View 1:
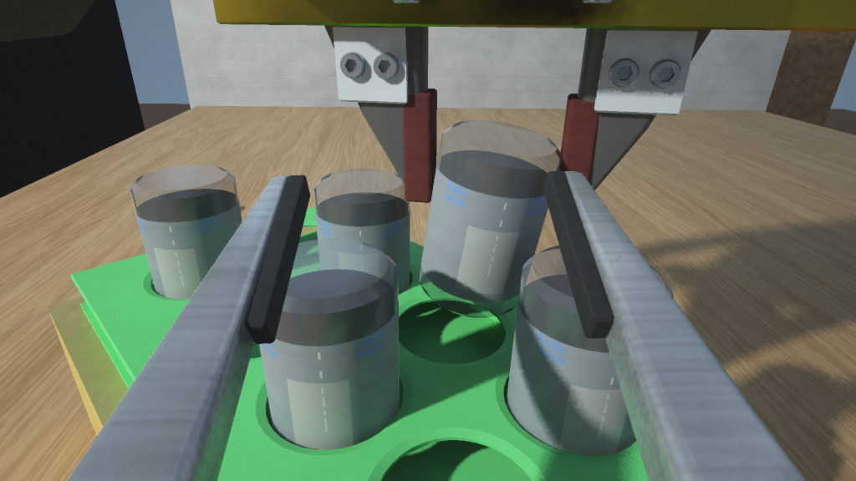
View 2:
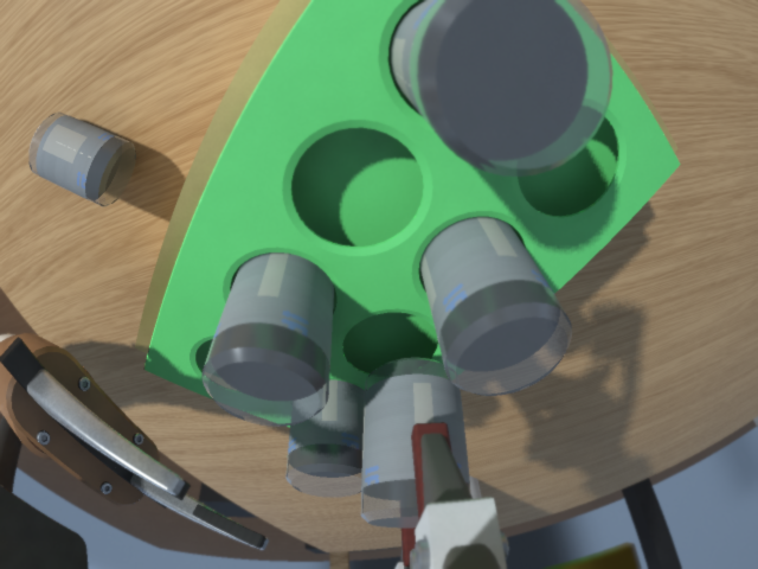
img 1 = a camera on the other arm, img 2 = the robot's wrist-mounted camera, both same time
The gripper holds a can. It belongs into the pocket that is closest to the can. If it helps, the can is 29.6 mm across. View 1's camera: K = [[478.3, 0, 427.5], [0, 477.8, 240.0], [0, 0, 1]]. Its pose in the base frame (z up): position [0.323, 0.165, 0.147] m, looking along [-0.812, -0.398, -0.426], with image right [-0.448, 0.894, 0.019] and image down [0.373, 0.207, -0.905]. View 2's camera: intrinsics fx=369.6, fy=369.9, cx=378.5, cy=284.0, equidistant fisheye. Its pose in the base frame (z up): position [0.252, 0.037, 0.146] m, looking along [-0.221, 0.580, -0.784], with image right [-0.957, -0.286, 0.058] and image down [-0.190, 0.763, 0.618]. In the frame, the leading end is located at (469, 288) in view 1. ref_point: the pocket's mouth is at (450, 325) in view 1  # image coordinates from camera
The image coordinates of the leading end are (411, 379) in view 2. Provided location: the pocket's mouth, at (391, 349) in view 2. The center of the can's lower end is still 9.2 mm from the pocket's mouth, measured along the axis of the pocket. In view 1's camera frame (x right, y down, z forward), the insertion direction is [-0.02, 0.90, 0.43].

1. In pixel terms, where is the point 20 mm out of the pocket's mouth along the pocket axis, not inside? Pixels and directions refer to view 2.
(396, 400)
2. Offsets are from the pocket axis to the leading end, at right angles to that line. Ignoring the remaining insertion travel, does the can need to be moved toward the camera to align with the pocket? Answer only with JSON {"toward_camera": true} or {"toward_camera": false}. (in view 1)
{"toward_camera": true}
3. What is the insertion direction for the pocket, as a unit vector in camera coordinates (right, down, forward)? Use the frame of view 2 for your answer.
[-0.06, -0.62, 0.78]
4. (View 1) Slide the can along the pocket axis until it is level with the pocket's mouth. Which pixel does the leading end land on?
(467, 315)
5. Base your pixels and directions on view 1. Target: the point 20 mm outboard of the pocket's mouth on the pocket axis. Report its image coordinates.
(453, 263)
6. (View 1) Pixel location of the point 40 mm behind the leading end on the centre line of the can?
(498, 158)
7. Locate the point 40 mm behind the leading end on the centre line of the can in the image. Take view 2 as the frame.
(416, 503)
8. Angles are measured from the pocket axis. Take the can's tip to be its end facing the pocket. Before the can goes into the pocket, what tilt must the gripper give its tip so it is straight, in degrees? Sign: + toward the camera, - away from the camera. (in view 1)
+5°
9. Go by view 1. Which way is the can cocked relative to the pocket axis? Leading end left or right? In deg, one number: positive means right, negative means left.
-7
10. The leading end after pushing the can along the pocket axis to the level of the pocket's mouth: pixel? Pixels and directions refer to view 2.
(408, 357)
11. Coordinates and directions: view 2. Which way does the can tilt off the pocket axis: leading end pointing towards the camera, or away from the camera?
Towards
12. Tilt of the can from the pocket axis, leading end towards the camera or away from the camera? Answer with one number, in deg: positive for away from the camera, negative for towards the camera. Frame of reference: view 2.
-7
